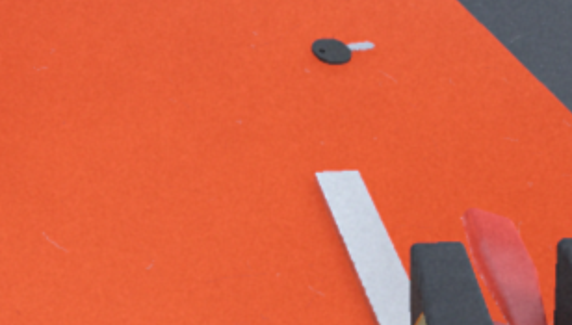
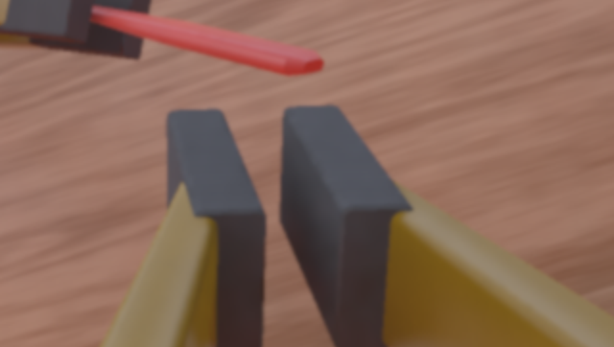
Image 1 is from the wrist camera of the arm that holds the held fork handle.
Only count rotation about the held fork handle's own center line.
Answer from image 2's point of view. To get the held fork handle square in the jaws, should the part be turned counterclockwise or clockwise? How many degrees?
19° clockwise

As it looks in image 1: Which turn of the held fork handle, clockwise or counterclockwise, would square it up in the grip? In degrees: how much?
19° counterclockwise

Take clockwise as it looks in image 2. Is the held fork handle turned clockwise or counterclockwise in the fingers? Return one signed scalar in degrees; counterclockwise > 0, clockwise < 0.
19

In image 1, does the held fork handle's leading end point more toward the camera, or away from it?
away

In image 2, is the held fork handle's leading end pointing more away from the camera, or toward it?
toward
